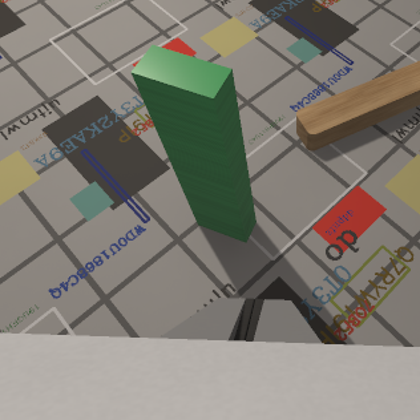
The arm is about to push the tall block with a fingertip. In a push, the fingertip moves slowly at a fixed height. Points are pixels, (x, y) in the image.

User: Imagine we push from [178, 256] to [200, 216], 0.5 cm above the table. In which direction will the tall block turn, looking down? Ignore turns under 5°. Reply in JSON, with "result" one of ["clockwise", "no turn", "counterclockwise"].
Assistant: {"result": "clockwise"}

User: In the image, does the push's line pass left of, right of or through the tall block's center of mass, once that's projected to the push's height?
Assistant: Left of it

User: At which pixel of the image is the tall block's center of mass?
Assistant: [210, 167]

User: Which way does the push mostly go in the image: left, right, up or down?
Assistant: up
